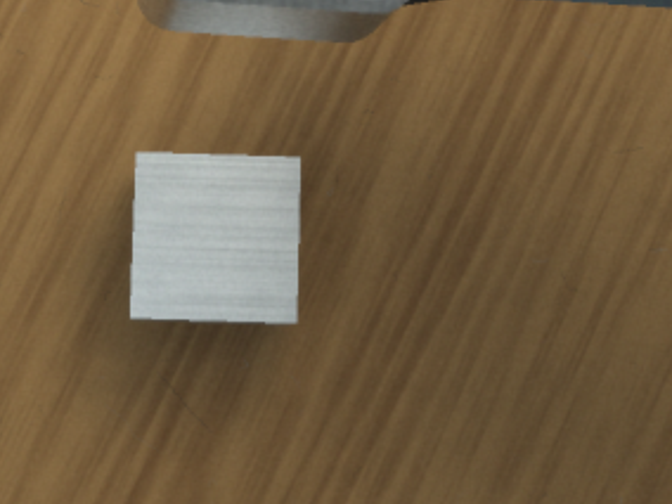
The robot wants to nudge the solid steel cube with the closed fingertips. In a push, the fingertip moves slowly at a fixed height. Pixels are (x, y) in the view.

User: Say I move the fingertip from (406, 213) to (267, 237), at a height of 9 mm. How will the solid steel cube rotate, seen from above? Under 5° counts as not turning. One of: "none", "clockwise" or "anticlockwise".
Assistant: none
